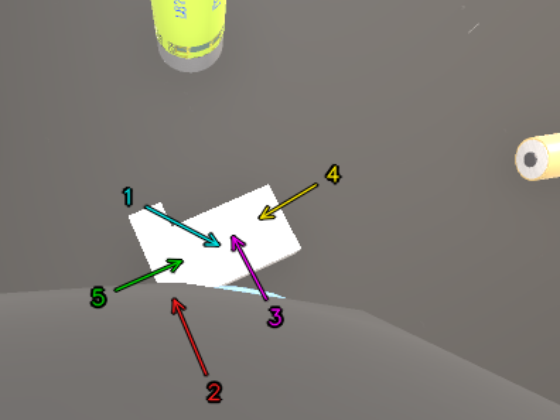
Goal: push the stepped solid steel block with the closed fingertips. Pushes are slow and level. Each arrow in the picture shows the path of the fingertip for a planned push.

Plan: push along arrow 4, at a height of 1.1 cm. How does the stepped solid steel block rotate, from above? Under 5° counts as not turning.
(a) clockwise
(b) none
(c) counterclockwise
b

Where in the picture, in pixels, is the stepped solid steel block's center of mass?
(201, 251)
